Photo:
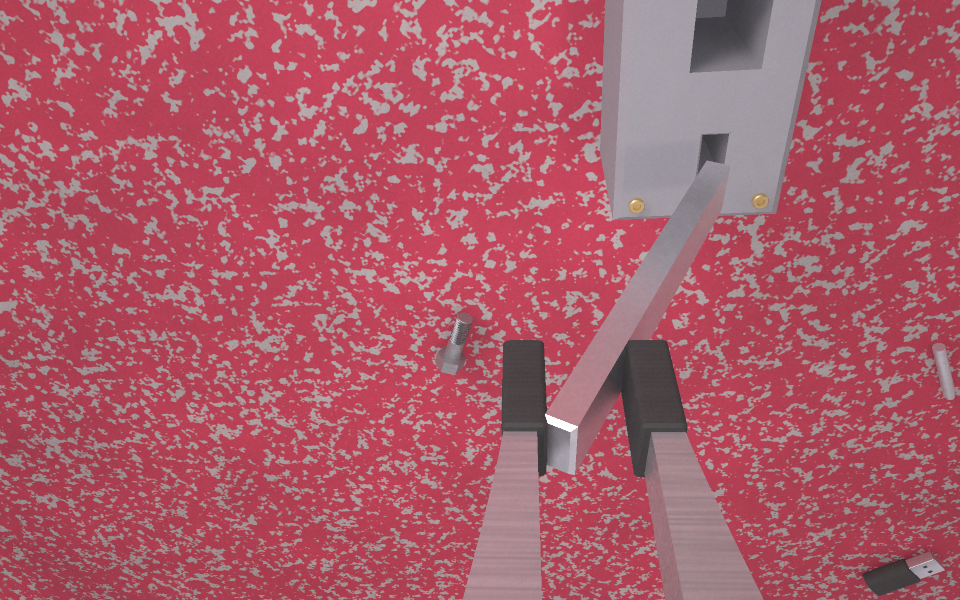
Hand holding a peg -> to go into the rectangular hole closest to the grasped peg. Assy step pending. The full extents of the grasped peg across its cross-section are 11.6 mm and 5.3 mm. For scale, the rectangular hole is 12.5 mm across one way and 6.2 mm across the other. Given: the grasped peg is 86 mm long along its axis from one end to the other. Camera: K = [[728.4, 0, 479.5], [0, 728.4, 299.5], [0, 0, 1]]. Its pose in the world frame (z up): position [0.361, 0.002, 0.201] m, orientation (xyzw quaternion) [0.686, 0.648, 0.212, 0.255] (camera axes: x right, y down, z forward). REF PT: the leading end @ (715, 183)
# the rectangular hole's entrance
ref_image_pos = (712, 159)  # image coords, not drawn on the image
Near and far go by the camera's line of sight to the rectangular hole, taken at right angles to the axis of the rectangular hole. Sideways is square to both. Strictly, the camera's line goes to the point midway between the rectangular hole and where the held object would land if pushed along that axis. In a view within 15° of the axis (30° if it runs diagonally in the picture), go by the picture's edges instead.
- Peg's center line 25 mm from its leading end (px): (681, 240)
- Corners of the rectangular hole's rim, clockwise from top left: (702, 135), (729, 134), (722, 181), (696, 182)
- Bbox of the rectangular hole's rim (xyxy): [696, 134, 729, 182]
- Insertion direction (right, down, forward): [0.04, -0.62, 0.78]
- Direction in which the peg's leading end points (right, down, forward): [0.49, -0.58, 0.65]
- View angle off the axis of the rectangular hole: 31 degrees
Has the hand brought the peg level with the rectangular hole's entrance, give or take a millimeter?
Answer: No
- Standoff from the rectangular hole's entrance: 1.2 cm
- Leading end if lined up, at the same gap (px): (723, 183)
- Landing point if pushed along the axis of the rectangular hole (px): (705, 159)
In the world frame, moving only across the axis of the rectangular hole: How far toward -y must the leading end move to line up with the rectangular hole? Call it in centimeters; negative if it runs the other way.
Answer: -0.2
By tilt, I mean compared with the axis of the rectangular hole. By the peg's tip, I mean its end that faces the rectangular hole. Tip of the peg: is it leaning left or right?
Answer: Right.
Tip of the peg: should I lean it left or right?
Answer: Left.
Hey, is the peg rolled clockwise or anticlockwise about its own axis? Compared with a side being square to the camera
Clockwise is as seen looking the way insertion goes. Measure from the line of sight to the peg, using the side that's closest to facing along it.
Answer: Anticlockwise
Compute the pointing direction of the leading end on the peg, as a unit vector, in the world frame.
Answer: [-0.01, 0.46, -0.89]
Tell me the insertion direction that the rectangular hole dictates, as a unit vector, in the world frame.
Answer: [0.00, 0.00, -1.00]
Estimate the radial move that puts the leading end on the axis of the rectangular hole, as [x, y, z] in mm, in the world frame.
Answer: [0.0, 1.9, 0.0]
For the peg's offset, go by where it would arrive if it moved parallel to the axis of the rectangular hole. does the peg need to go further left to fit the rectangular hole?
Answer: no
